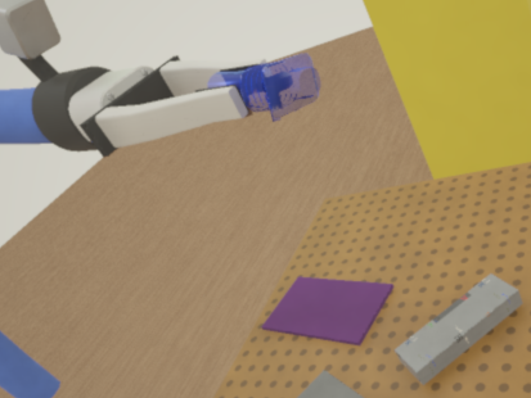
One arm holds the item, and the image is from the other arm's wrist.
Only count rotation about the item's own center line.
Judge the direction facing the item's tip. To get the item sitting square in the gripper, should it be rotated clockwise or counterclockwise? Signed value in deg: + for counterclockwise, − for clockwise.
15
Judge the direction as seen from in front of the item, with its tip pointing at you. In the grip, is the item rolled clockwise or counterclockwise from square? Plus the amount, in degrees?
15 degrees clockwise
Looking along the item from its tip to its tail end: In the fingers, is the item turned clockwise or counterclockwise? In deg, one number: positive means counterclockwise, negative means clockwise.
-15
